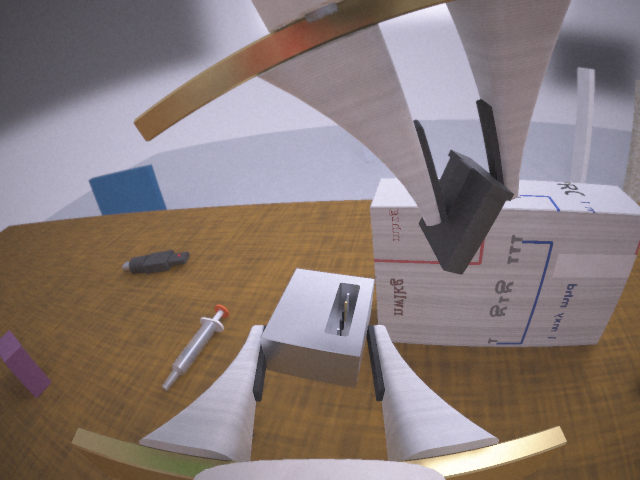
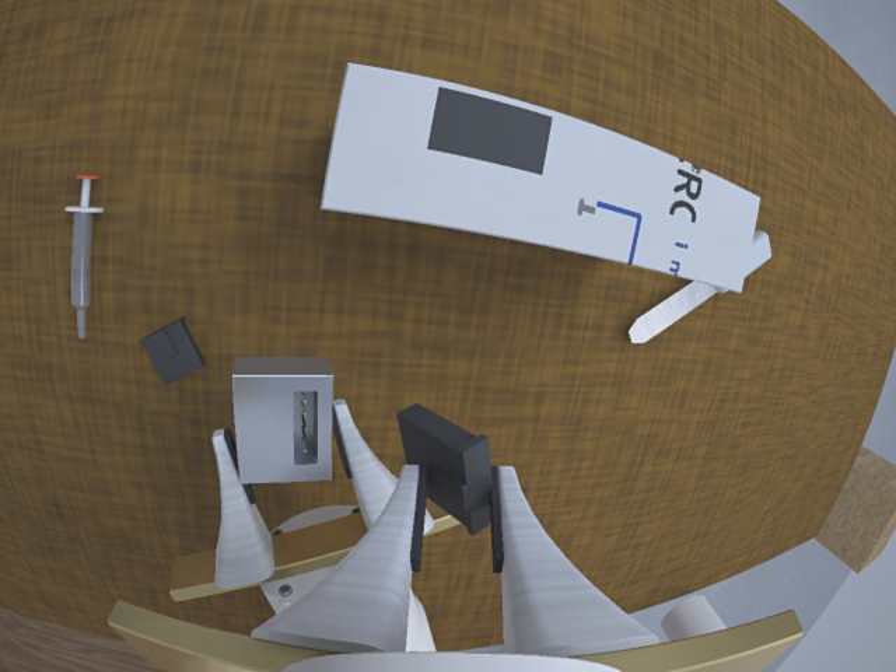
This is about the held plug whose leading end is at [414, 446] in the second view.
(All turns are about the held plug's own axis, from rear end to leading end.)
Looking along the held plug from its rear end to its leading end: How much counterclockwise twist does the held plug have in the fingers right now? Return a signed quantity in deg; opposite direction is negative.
9
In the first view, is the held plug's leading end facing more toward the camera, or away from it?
Away
